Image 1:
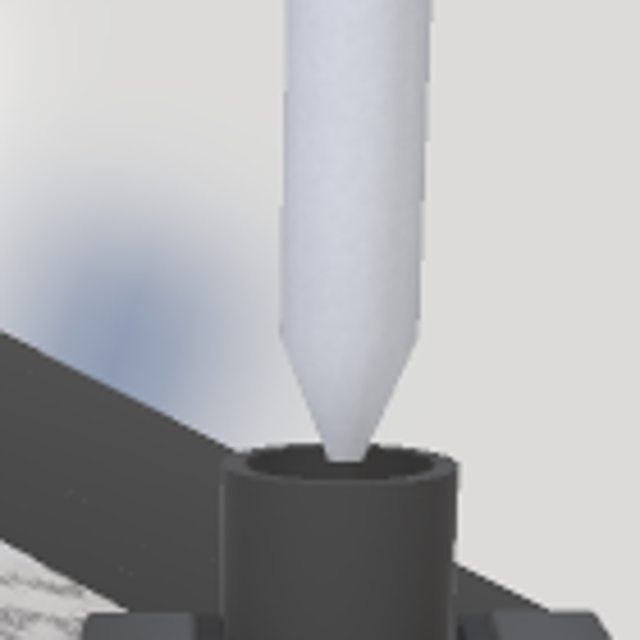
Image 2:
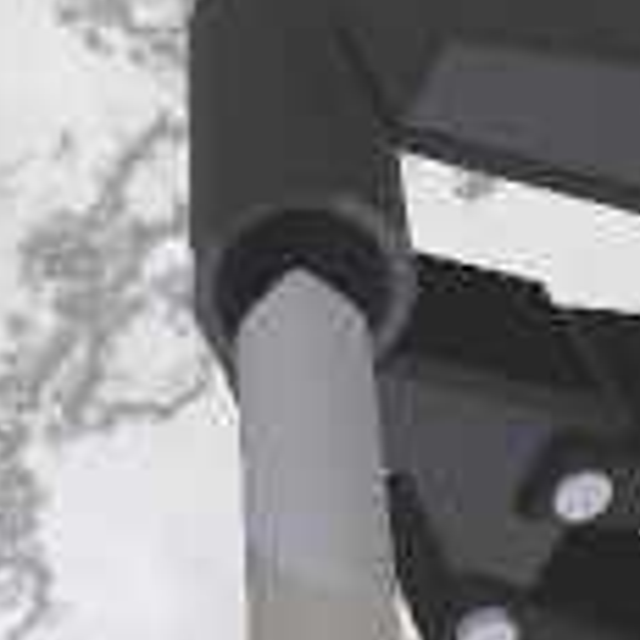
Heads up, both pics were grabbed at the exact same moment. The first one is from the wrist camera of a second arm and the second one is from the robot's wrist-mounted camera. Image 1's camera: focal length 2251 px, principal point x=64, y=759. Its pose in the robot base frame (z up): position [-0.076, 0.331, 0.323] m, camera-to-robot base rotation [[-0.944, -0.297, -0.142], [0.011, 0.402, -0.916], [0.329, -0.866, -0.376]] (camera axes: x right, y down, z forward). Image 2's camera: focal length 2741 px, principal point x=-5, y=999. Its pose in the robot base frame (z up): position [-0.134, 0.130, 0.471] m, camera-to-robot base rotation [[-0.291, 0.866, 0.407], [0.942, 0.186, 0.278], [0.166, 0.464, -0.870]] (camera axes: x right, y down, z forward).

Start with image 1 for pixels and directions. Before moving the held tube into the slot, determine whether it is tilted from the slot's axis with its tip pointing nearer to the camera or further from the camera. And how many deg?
0°

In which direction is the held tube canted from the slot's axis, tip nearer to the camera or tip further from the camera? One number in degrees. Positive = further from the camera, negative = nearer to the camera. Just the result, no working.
0
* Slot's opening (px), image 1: x=339, y=462
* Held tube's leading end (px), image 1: x=345, y=459
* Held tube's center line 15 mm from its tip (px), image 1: x=352, y=217
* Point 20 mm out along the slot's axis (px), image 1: x=348, y=137
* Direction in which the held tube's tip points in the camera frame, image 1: [0.01, 0.95, 0.30]
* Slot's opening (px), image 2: x=302, y=290
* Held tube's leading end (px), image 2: x=298, y=284
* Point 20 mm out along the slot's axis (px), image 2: x=315, y=456
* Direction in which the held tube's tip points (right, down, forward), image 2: [0.04, -0.71, 0.71]
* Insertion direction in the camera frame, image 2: [0.04, -0.70, 0.71]
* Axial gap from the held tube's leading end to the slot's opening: 0.2 mm
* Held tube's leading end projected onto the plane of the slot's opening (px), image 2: x=298, y=282
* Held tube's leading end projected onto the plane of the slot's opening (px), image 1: x=345, y=461

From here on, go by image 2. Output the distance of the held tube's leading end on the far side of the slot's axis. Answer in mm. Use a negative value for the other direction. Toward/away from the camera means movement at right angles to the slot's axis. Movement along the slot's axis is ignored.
-0.7

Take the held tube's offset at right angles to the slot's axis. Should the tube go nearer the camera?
No
